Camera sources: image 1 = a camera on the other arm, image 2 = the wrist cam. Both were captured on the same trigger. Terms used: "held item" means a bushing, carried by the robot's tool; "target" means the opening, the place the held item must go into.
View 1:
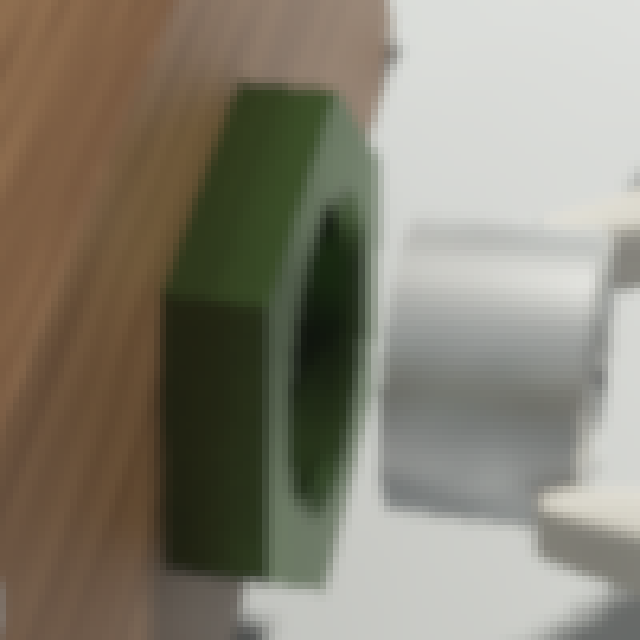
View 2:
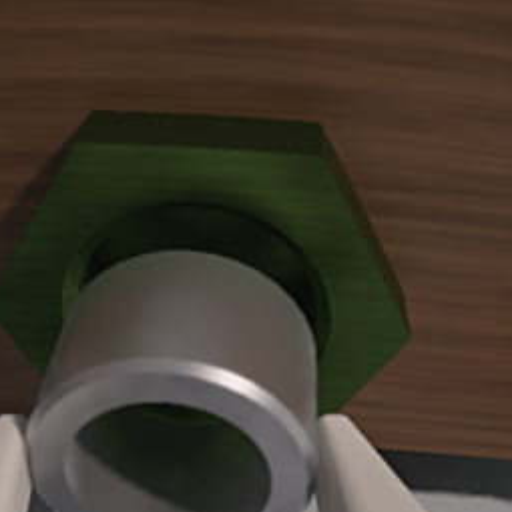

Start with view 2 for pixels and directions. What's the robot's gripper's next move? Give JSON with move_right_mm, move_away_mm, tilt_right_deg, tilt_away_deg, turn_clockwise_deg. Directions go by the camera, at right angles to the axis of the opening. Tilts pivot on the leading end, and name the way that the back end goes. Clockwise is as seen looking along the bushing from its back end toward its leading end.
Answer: {"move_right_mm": 0.0, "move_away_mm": 0.0, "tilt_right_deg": 0, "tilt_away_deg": 0, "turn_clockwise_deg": 0}
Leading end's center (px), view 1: [406, 362]
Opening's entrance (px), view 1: [329, 354]
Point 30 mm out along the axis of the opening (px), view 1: [600, 383]
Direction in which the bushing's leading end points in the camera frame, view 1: [-0.99, -0.09, 0.10]
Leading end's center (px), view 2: [187, 359]
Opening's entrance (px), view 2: [194, 320]
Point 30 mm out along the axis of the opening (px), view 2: [165, 479]
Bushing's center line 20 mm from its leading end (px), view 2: [168, 471]
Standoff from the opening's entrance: 8.7 mm
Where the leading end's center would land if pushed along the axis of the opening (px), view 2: [194, 320]
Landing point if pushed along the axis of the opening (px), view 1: [329, 354]
